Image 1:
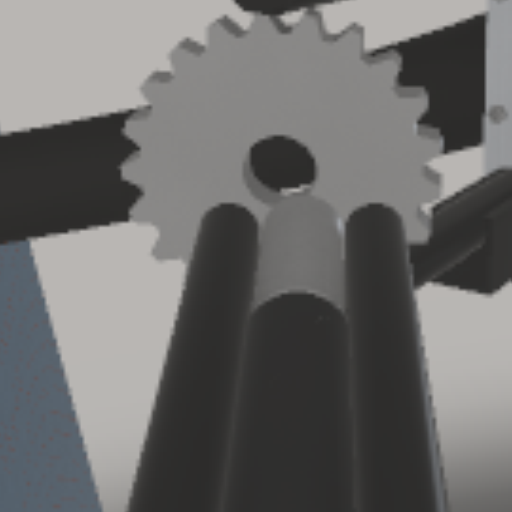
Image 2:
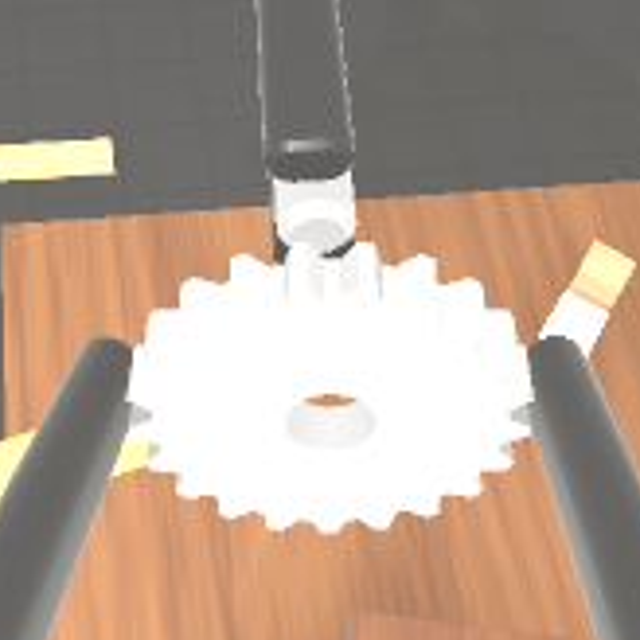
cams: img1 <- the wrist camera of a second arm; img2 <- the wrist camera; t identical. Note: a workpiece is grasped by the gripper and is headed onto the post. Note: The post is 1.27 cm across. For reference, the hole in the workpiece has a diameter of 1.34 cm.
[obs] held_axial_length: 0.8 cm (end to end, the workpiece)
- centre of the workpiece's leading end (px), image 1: (279, 171)
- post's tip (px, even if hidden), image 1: (303, 227)
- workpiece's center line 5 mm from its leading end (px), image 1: (283, 163)
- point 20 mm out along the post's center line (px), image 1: (305, 181)
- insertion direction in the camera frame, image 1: [0.00, 0.26, -0.96]
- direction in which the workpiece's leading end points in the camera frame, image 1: [-0.09, 0.20, -0.97]
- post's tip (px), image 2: (317, 236)
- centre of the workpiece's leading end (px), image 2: (330, 379)
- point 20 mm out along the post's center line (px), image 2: (325, 340)
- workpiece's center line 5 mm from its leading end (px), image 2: (330, 406)
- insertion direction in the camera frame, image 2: [-0.08, -0.74, 0.67]
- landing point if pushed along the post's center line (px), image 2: (320, 254)
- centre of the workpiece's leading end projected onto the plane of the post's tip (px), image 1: (273, 225)
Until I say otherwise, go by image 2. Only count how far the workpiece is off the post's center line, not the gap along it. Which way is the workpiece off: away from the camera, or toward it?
away
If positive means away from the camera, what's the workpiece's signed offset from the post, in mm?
+4.6 mm
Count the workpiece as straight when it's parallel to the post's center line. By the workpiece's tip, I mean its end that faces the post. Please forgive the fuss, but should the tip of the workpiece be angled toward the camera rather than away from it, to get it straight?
Yes
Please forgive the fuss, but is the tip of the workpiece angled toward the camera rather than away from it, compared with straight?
No
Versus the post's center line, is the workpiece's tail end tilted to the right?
no
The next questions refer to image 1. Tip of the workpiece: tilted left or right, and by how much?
Left by 5.6°
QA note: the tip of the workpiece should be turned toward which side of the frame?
Right
